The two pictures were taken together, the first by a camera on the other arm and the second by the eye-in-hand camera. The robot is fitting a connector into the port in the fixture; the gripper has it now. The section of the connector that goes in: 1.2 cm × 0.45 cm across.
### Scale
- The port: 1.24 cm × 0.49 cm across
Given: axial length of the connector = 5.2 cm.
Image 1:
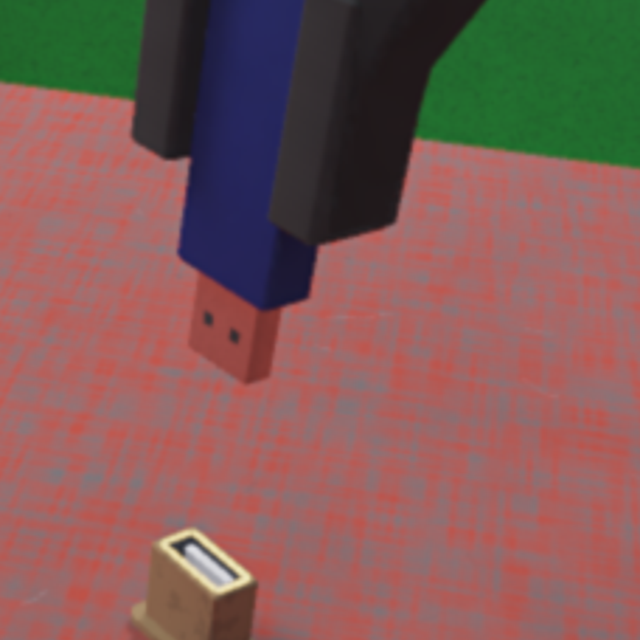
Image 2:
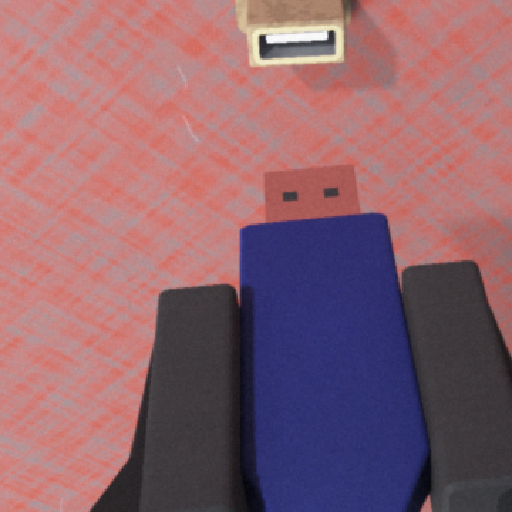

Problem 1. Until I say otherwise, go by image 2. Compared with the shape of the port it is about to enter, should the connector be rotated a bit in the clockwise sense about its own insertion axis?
Yes

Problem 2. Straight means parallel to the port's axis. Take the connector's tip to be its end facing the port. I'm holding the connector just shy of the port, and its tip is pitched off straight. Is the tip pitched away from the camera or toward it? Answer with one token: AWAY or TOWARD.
AWAY
